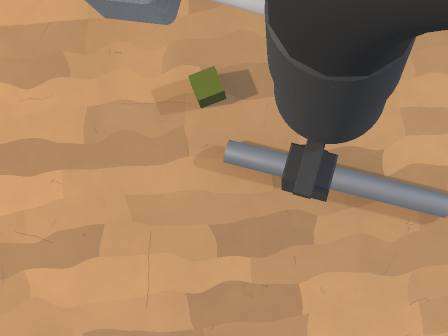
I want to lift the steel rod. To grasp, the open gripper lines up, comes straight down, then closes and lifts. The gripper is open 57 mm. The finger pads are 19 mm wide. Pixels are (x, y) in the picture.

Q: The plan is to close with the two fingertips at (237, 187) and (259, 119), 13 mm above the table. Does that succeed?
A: No
